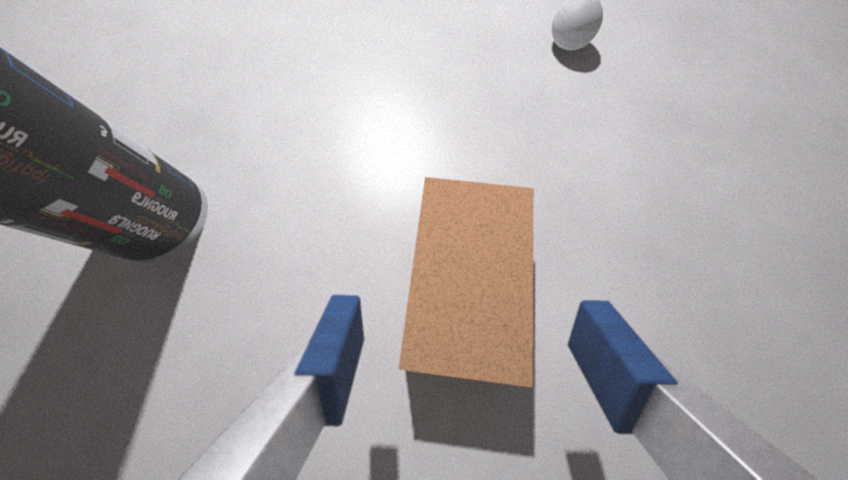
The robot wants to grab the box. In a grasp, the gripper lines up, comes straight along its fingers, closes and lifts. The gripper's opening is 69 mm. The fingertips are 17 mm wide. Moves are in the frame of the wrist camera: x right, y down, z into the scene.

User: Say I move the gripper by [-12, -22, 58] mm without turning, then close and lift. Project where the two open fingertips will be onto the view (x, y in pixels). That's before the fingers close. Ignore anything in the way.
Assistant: [362, 248] and [494, 250]

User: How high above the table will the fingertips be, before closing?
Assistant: 5 mm

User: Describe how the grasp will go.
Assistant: A finger hits the box on the way in.
